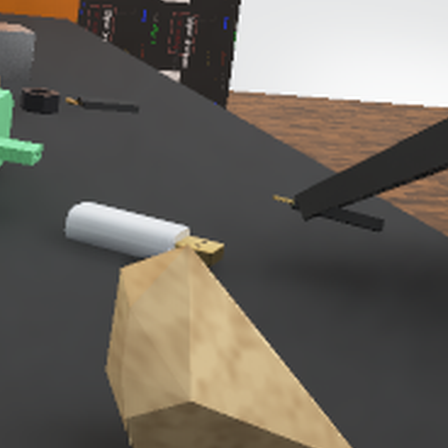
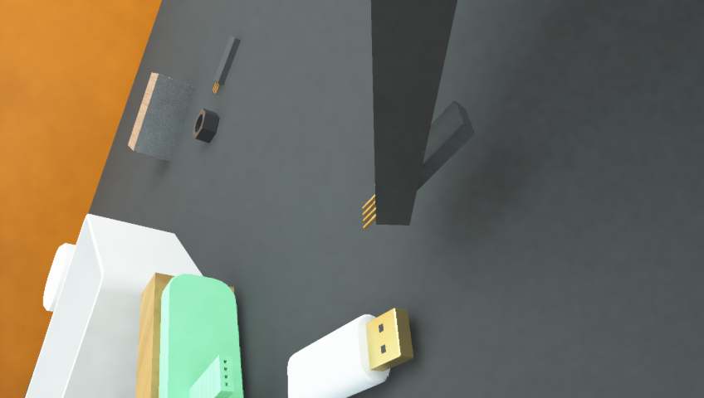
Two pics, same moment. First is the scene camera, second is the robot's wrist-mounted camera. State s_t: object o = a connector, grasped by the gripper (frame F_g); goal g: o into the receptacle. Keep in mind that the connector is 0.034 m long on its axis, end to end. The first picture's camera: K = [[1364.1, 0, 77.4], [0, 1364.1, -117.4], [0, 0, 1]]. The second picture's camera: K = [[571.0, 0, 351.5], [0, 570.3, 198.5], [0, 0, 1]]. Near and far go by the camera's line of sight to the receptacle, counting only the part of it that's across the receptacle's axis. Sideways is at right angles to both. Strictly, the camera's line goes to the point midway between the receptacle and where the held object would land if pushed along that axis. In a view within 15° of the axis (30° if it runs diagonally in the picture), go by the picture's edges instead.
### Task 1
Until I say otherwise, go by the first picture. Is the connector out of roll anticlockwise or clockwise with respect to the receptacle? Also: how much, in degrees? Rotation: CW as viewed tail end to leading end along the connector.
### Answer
clockwise, 16°
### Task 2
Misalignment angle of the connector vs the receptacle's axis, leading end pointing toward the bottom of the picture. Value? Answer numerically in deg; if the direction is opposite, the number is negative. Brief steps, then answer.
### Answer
Leading end at (273, 197)
30 mm back along its center line: (368, 222)
If it were straight, that would be at (370, 214)
The difference has a component of 8.4 px toward the bottom of the picture
At about 3.32 px/mm, that's 8.4 / 3.32 = 2.5 mm
Its tail end leans asin(2.5 / 30) = 5° that way, so its leading end points toward the top of the picture
Answer: -5
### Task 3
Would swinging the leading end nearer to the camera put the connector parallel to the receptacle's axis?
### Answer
no
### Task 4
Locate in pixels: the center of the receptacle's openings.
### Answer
(37, 155)
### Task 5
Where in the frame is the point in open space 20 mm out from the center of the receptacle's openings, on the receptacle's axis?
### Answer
(97, 165)
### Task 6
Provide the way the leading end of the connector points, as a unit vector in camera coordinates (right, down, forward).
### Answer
[-0.96, -0.23, 0.16]
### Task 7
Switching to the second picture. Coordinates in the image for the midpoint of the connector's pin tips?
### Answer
(364, 218)
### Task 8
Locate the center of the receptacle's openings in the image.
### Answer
(226, 372)
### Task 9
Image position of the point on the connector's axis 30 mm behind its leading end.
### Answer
(451, 129)
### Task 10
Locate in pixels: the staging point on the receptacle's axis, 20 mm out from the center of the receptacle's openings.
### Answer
(256, 339)
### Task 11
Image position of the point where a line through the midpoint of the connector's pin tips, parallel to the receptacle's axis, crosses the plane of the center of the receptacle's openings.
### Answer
(226, 372)
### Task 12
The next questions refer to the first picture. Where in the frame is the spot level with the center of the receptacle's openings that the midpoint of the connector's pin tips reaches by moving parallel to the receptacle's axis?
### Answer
(37, 154)
